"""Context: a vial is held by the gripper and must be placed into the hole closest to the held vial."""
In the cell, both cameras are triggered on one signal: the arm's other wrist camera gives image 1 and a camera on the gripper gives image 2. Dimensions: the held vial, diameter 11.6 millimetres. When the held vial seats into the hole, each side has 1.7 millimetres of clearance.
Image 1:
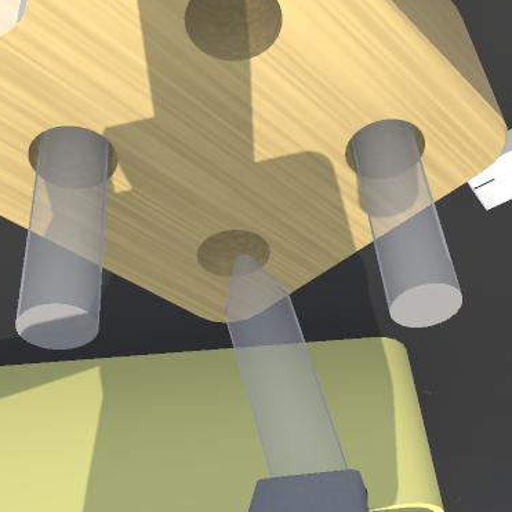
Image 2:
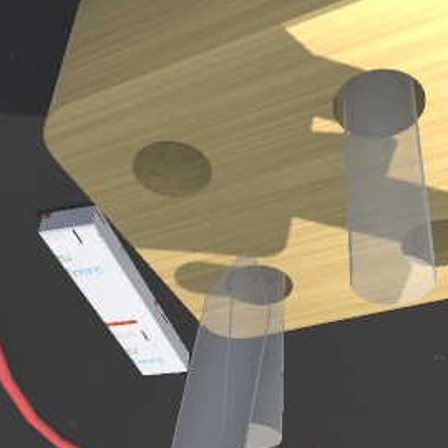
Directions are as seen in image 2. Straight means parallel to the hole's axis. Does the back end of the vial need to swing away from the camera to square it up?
No

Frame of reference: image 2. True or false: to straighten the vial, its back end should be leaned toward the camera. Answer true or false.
true

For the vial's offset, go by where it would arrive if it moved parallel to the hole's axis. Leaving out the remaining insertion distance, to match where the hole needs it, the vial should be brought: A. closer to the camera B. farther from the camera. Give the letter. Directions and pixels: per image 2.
A

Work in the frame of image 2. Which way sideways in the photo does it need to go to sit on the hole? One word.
left

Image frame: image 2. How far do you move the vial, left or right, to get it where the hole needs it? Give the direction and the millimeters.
15 mm left

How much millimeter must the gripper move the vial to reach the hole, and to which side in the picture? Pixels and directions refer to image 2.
15 mm to the left

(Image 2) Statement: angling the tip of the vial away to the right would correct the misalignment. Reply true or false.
false

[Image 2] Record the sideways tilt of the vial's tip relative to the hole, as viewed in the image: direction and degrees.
Right, 6.6°
